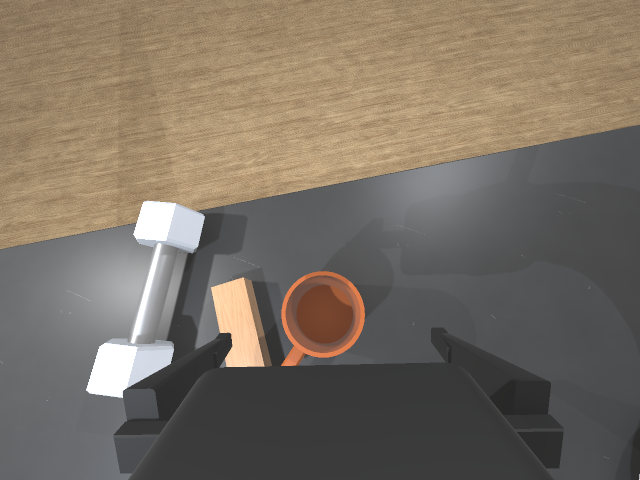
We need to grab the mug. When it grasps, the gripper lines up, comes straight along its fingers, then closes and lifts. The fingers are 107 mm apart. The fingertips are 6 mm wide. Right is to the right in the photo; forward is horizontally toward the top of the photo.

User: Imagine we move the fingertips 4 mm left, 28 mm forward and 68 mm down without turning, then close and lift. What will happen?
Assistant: The fingers miss it, and close on air.

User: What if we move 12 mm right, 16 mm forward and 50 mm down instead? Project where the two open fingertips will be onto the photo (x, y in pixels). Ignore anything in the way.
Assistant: (273, 311) and (420, 307)

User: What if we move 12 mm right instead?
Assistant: (254, 339) and (454, 334)

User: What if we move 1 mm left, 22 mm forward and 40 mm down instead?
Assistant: (253, 301) and (405, 297)

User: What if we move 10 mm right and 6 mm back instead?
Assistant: (249, 352) and (450, 347)

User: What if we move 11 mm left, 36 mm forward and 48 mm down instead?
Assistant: (243, 283) and (386, 279)

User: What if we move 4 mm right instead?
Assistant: (239, 339) and (438, 334)

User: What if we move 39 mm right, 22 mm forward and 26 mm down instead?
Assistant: (308, 301) and (474, 296)
